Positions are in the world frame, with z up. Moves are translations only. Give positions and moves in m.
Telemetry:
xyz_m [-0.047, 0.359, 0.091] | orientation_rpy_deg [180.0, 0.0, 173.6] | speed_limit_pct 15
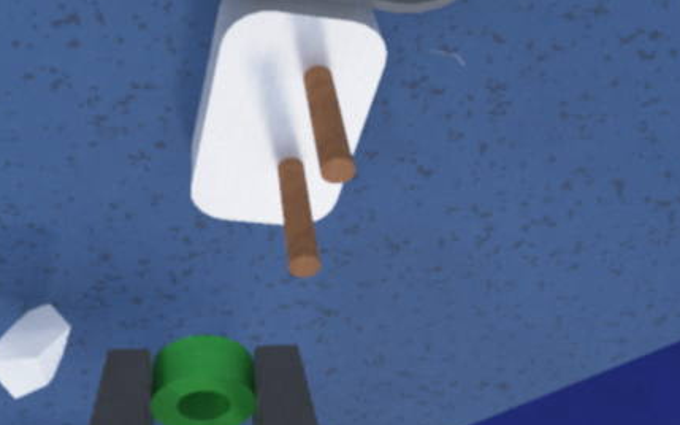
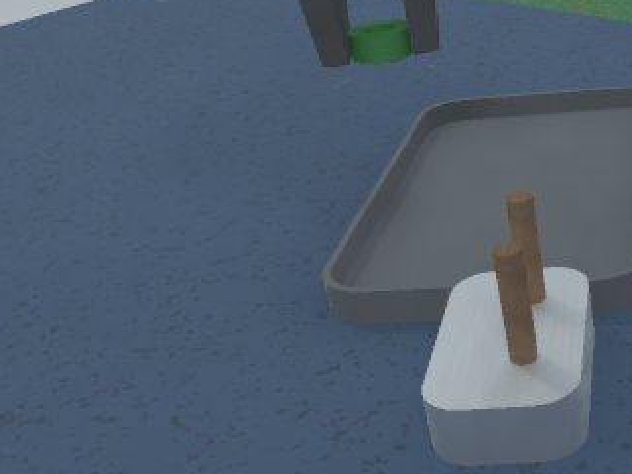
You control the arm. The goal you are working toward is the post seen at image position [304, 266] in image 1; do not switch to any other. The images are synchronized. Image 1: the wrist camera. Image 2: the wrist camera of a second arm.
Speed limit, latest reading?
15%

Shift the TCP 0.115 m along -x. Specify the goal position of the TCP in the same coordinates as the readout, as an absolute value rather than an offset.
[-0.162, 0.359, 0.091]
